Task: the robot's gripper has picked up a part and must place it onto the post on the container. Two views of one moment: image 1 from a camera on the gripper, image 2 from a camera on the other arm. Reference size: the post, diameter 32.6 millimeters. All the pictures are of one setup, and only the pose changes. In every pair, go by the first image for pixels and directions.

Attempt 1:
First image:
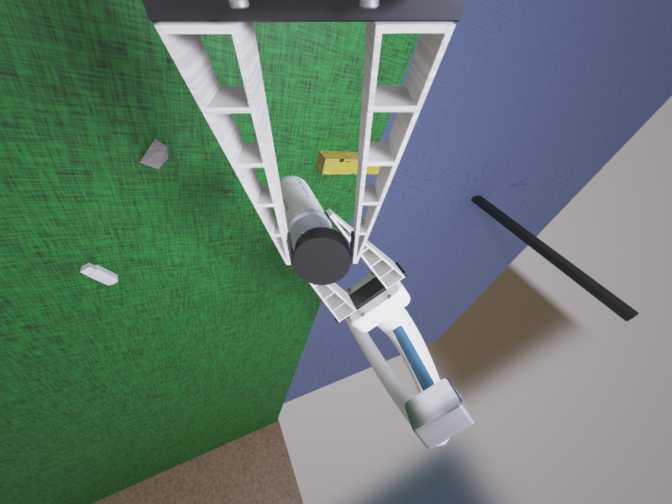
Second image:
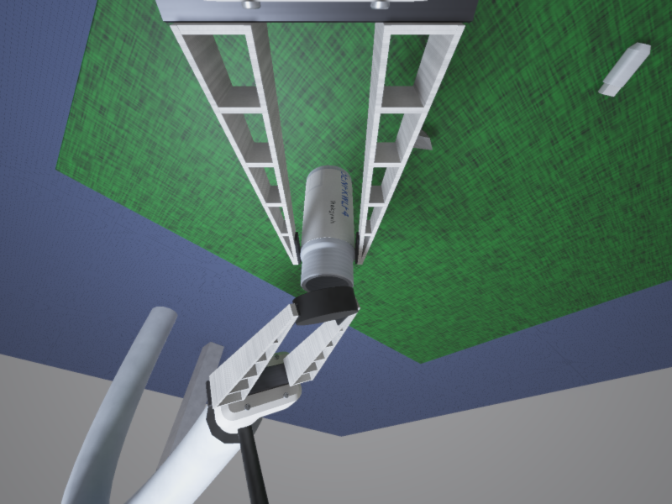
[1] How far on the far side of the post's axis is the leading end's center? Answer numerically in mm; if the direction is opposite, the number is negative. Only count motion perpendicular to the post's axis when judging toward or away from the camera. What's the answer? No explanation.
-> -0.1

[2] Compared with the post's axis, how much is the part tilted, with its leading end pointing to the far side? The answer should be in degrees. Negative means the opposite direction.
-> 9.8

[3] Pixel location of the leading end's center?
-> [322, 250]

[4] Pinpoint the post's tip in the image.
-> [316, 247]

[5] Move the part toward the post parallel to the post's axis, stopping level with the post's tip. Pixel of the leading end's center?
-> [319, 245]

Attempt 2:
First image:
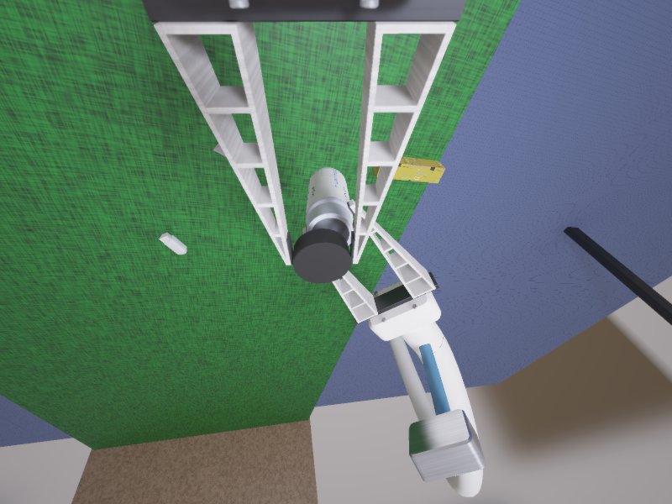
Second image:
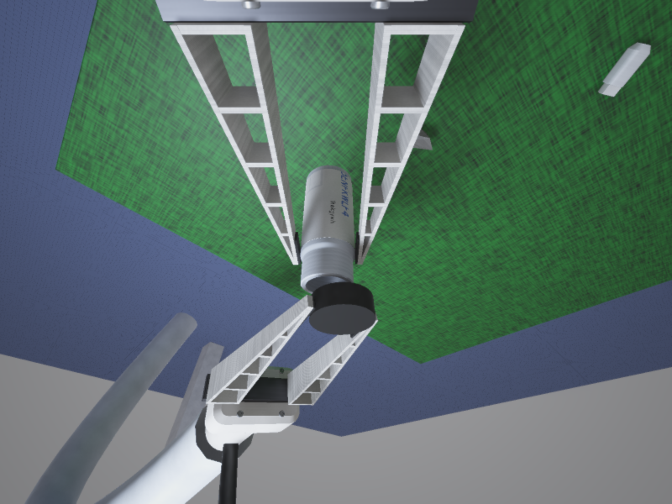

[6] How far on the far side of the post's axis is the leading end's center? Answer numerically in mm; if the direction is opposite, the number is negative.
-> 6.1

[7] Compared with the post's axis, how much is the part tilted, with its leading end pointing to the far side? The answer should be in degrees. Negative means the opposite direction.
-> -7.4

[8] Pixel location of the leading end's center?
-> [321, 249]

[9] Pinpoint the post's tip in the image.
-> [330, 234]

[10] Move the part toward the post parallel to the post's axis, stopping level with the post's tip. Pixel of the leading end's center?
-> [321, 242]

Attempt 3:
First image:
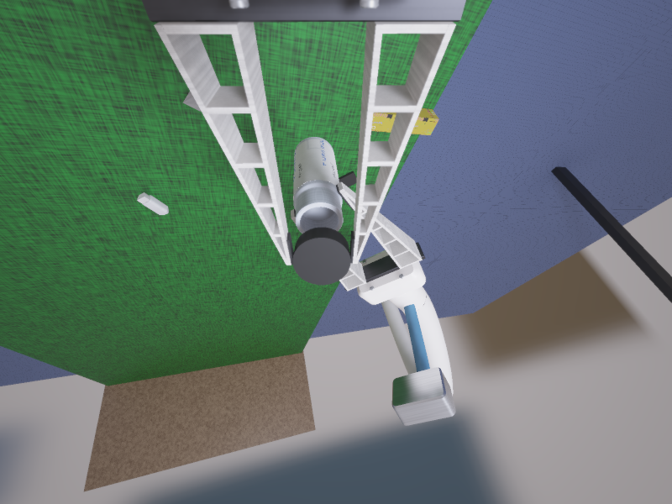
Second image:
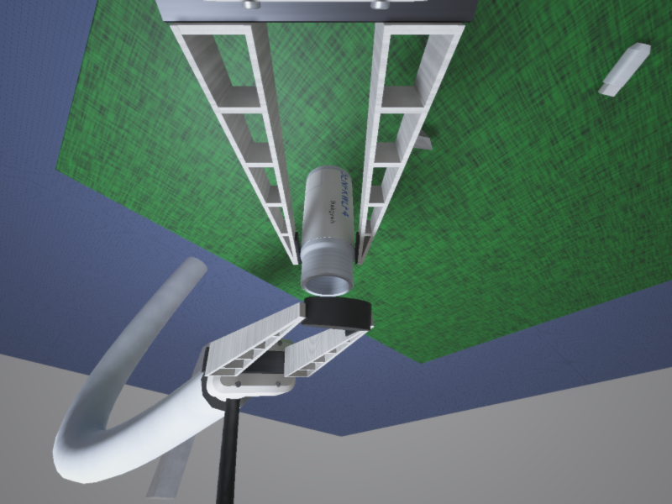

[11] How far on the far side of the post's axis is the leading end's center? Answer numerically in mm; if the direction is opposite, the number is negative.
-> 12.9

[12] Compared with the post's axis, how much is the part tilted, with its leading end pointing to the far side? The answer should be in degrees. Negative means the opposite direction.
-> 14.8

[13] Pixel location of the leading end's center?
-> [322, 250]

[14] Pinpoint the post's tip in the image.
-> [319, 222]

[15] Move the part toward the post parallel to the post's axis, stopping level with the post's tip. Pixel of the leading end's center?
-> [320, 235]

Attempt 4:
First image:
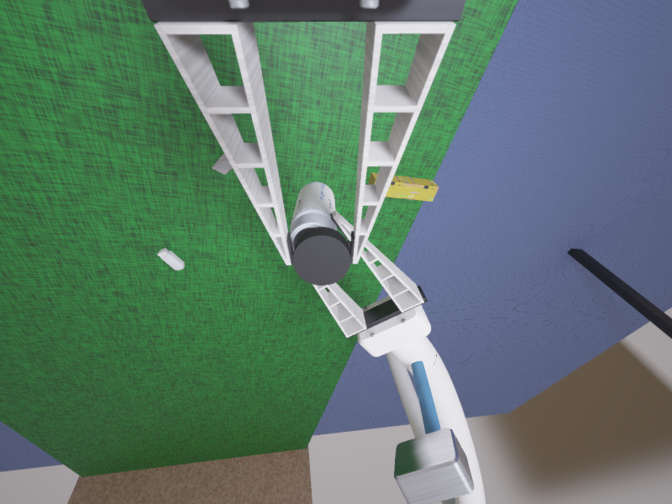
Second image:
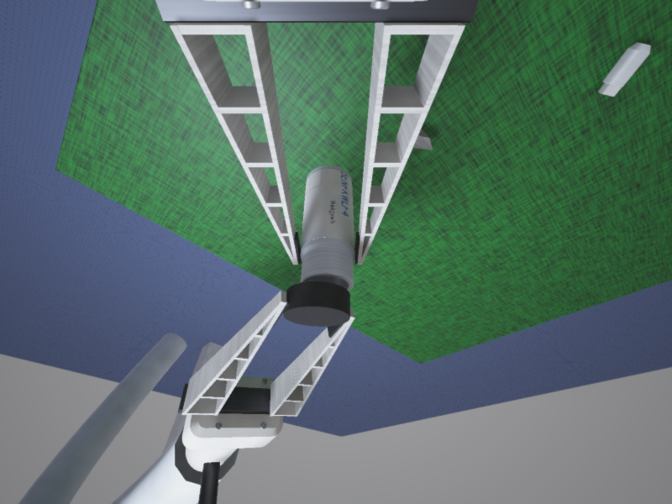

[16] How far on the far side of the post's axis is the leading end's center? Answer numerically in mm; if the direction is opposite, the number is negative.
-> 1.0

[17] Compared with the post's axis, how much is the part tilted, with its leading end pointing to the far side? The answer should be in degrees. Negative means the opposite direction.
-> 2.6

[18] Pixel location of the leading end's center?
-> [322, 251]

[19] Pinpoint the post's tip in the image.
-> [312, 244]

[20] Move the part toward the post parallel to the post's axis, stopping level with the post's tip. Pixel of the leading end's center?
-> [322, 246]

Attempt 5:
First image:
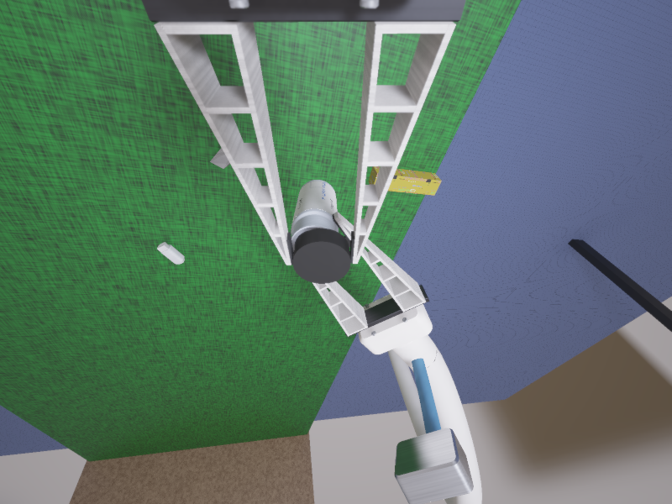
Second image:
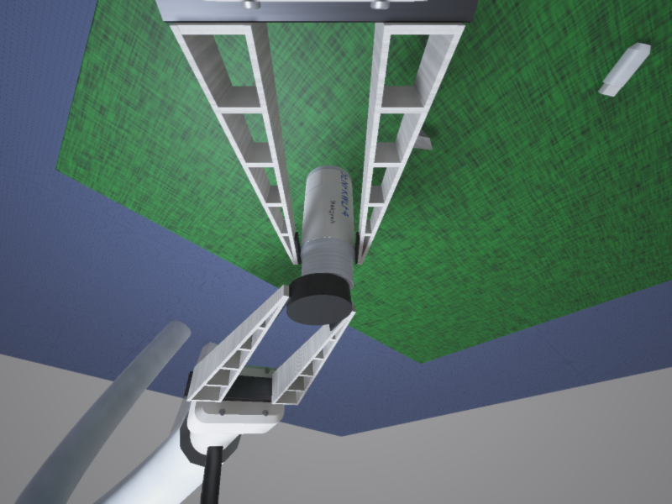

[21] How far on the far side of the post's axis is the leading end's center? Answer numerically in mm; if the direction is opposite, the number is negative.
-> -0.5

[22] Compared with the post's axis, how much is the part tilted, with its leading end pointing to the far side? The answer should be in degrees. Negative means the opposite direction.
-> -7.7

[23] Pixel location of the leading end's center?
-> [322, 250]

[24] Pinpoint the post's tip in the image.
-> [313, 247]

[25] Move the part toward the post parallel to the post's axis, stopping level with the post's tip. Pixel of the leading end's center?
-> [322, 246]

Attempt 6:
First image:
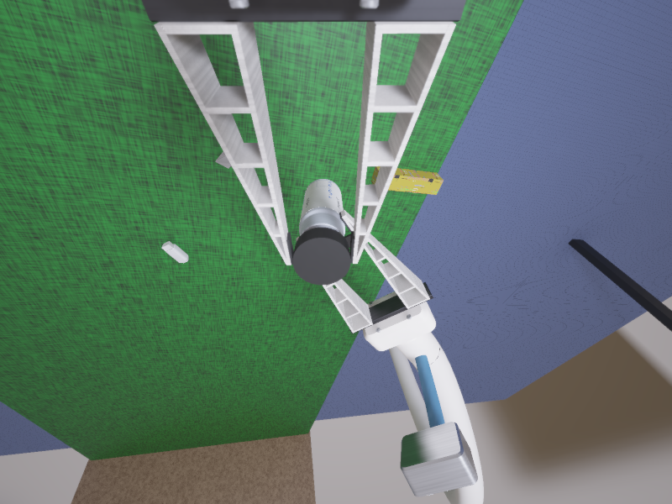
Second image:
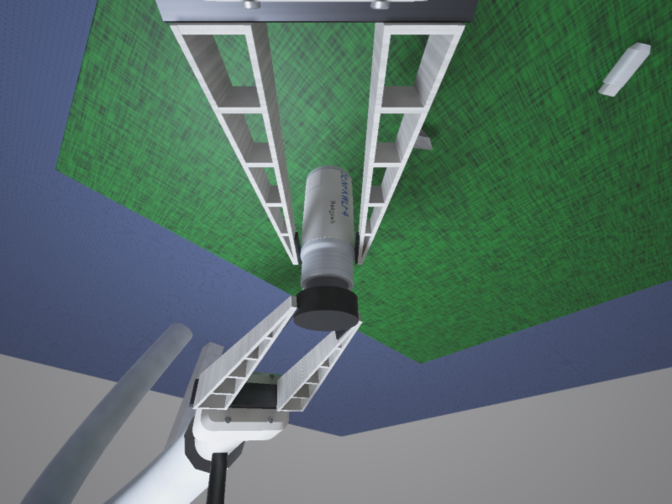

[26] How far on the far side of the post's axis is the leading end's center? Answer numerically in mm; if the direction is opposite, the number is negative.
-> 0.1

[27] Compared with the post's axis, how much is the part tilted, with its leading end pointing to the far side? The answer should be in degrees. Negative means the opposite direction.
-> 0.0

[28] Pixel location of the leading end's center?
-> [322, 250]

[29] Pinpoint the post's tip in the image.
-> [321, 244]

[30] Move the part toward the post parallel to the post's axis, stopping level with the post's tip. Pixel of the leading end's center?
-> [322, 244]
